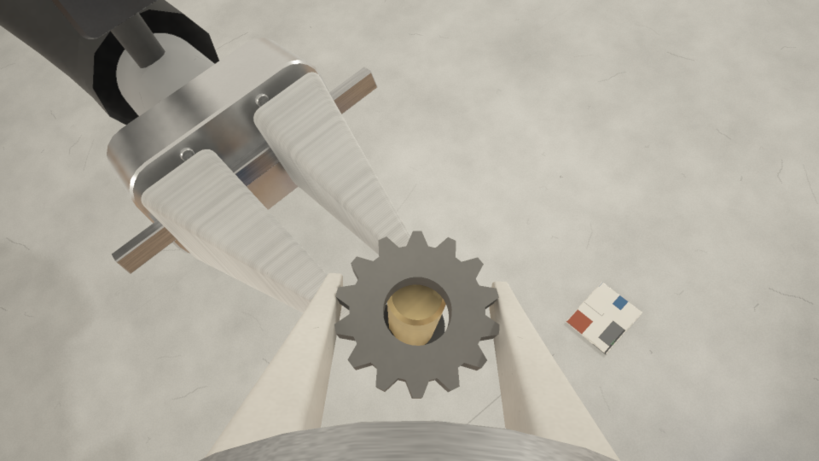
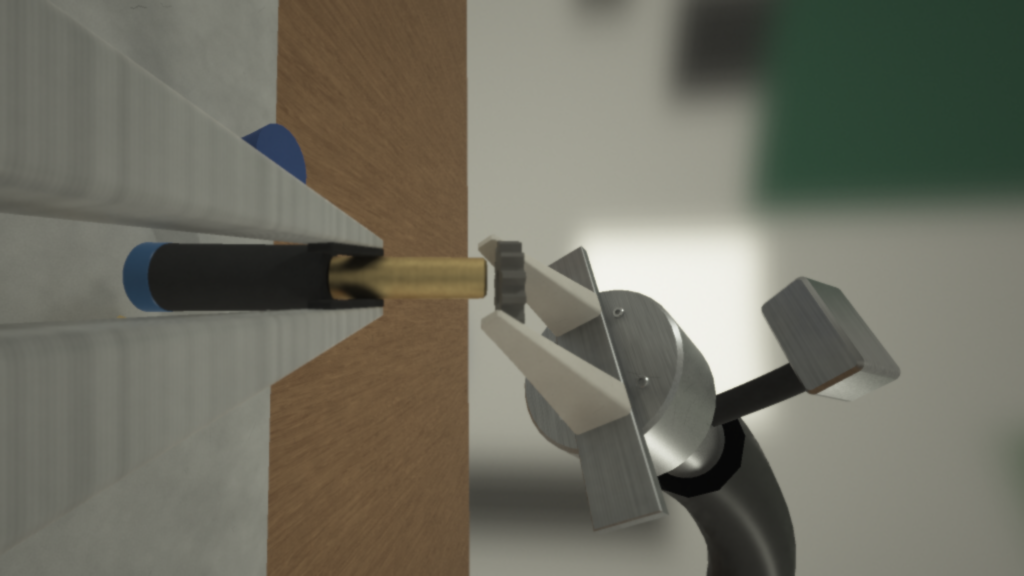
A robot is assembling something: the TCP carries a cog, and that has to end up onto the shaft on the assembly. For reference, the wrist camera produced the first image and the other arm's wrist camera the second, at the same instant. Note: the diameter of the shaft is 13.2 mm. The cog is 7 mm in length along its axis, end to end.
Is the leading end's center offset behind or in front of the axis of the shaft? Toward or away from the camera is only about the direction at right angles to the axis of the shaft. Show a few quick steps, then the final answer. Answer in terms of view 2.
Leading end at (497, 290), shaft at (486, 278)
Gap along the axis ≈ 3.9 mm
Pushed straight on, it lands at (485, 290)
Its miss has a component of 0.7 px away from the viewer
Scale that way ≈ 0.18 px/mm
Offset = 0.7 / 0.18 = 3.9 mm
Final answer: Behind
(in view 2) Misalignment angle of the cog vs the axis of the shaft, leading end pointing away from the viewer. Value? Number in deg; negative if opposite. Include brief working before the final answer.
Leading end at (497, 290)
10 mm back along its center line: (527, 290)
If it were straight, that would be at (527, 290)
The difference has a component of 0.0 px away from the viewer
At about 0.47 px/mm, that's 0.0 / 0.47 = 0.0 mm
Its back end leans asin(0.0 / 10) = 0° that way
Final answer: 0
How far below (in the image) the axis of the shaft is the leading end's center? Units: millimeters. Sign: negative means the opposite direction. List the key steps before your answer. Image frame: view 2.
Leading end at (497, 290), shaft at (486, 278)
Gap along the axis ≈ 3.9 mm
Pushed straight on, it lands at (485, 290)
Its miss has a component of 12.1 px toward the bottom of the picture
Scale that way ≈ 3.07 px/mm
Offset = 12.1 / 3.07 = 3.9 mm
Final answer: 3.9
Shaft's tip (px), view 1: (417, 294)
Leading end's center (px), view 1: (416, 316)
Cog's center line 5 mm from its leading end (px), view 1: (417, 312)
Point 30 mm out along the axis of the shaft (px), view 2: (577, 278)
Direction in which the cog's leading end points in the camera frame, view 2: [-0.99, 0.00, -0.12]
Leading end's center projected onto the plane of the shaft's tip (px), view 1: (415, 319)
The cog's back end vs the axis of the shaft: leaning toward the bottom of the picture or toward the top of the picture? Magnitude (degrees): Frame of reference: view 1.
0°
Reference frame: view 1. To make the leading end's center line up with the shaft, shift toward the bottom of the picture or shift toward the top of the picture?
Up
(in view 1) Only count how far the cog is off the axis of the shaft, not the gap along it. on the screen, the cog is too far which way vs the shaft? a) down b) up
a
